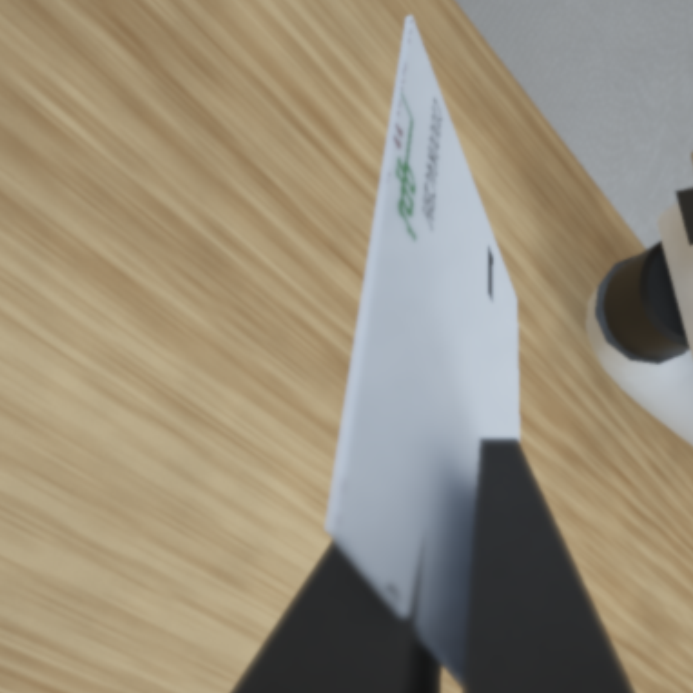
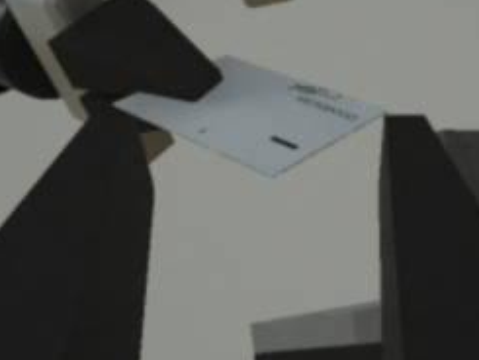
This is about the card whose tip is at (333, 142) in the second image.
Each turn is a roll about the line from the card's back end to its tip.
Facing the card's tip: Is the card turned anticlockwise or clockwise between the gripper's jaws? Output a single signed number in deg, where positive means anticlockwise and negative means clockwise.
-15.3
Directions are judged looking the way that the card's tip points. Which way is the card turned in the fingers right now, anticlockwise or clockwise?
anticlockwise
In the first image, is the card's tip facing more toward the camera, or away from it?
away
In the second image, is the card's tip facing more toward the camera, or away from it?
toward
